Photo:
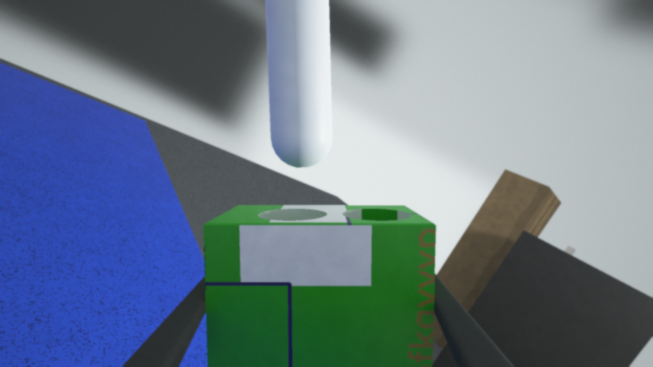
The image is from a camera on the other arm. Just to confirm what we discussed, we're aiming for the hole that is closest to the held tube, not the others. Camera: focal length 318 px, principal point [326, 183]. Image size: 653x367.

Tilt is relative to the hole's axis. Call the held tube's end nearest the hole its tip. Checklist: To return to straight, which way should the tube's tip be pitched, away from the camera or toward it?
The tip should be pitched 2° away from the camera.
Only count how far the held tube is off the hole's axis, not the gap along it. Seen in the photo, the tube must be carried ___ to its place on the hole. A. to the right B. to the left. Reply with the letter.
B
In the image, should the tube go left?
Yes
